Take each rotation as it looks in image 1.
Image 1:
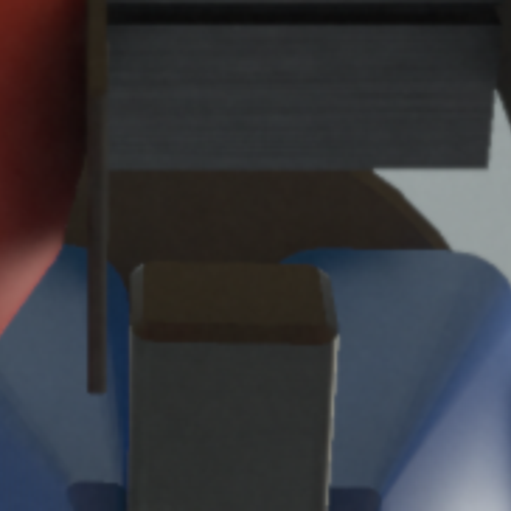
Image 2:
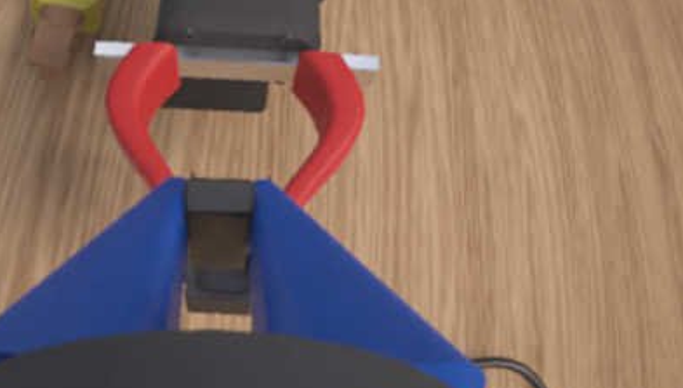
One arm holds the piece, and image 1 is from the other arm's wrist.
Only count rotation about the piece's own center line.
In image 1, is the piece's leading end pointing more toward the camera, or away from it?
toward
